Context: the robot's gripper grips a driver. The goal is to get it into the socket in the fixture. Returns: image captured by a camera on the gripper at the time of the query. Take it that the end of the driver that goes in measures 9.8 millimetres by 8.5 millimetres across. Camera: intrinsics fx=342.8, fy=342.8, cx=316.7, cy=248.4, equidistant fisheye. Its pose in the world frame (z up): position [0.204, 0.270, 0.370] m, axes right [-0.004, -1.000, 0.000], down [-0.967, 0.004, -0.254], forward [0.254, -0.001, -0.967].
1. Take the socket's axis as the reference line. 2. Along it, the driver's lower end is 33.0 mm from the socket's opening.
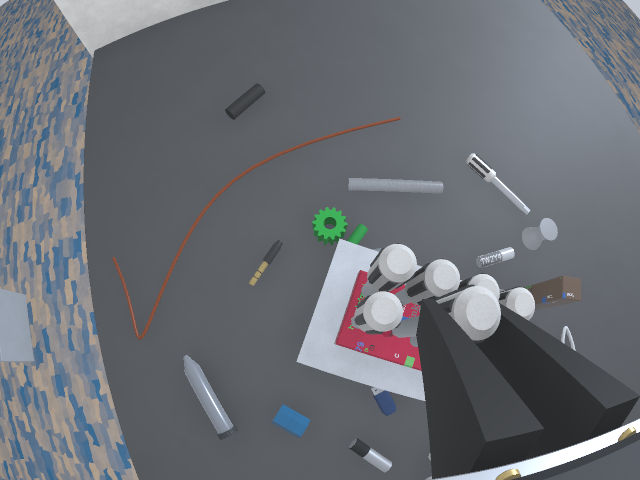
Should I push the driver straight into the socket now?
Not yet. Roll the driver 19° clockwise, as seen from its back end. Then guide it straight in.
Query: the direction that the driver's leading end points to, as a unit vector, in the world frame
[-0.02, 0.02, -1.00]
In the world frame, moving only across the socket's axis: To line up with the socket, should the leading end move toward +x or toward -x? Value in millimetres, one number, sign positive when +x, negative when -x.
0.0
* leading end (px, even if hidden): (398, 329)
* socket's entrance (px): (387, 331)
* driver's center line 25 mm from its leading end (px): (410, 327)
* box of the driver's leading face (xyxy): [392, 323, 404, 336]
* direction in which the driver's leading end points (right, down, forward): [-0.02, 0.28, 0.96]
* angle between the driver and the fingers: 37°
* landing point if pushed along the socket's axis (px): (387, 331)
